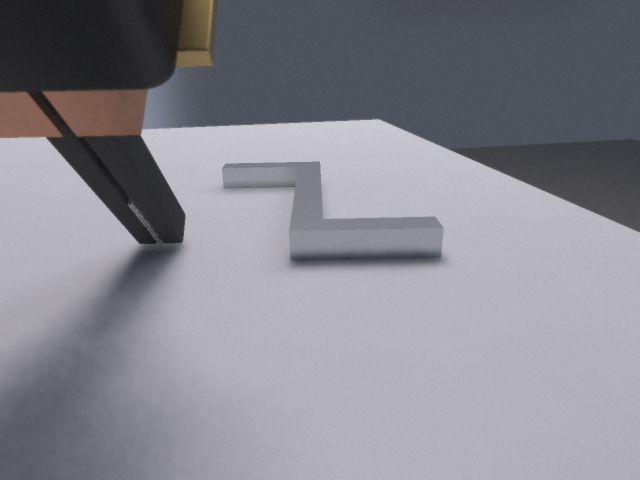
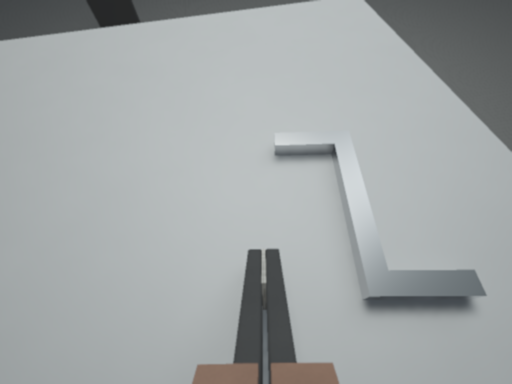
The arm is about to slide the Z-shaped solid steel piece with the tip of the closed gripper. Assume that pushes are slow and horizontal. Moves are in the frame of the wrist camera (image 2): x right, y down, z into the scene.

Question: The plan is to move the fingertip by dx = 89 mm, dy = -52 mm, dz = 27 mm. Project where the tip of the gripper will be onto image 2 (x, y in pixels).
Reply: [370, 187]

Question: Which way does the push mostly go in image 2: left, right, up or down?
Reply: right

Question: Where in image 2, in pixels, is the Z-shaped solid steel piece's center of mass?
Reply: [354, 201]

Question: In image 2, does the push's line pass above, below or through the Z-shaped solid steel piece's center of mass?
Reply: Through it

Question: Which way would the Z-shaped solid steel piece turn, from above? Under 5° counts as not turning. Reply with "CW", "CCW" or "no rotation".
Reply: no rotation

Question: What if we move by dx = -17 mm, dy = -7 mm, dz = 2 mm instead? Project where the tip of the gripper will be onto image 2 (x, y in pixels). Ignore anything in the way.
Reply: [240, 248]

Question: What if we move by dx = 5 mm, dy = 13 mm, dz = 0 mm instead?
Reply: [270, 277]

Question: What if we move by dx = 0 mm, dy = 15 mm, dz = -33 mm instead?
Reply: [265, 301]

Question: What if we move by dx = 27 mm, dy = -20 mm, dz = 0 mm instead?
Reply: [301, 230]
